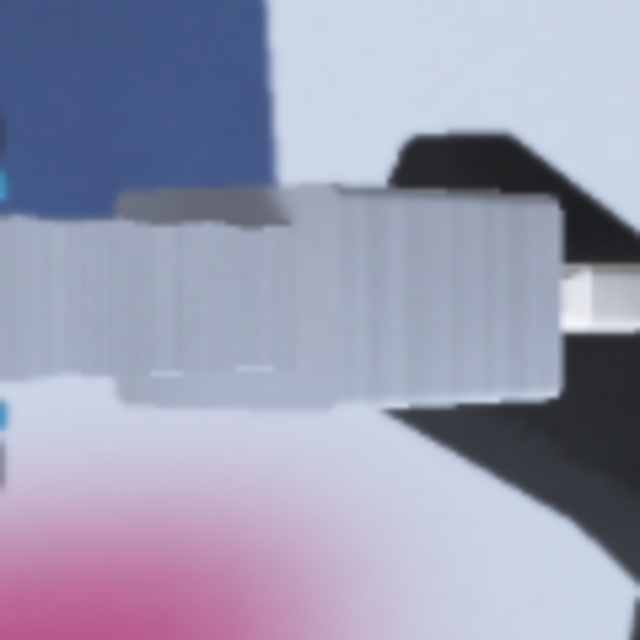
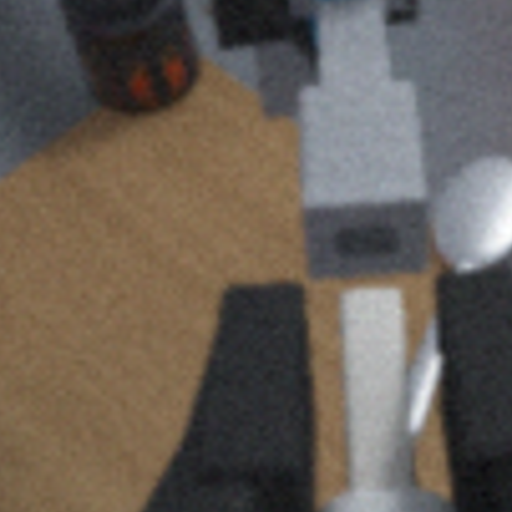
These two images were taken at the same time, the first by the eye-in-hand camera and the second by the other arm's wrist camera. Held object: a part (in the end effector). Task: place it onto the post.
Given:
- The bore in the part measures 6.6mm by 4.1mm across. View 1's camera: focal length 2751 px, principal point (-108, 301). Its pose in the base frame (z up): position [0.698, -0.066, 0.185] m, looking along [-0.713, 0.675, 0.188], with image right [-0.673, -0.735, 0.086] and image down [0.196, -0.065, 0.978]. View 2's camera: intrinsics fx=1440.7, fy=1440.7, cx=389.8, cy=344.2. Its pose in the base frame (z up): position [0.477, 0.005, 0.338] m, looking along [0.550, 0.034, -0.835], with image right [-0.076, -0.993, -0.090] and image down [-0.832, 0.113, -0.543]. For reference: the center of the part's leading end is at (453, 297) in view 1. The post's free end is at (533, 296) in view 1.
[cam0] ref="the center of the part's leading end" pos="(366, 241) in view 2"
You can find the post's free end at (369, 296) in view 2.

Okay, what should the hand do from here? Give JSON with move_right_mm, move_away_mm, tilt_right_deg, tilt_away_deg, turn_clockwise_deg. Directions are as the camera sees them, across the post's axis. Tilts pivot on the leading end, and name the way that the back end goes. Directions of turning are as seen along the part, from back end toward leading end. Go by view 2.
{"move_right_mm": 0.0, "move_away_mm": 0.0, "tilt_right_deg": 0, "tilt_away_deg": 0, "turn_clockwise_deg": 0}
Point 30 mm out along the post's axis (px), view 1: (220, 298)
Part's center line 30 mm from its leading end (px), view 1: (111, 298)
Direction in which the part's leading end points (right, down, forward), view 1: [0.68, 0.00, 0.74]
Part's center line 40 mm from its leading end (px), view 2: (351, 32)
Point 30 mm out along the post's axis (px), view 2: (357, 121)
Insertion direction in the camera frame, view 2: [0.06, 0.71, -0.70]
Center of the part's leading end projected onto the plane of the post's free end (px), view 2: (369, 296)
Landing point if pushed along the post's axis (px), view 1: (533, 296)
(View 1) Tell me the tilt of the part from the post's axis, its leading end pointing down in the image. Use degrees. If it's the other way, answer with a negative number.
0
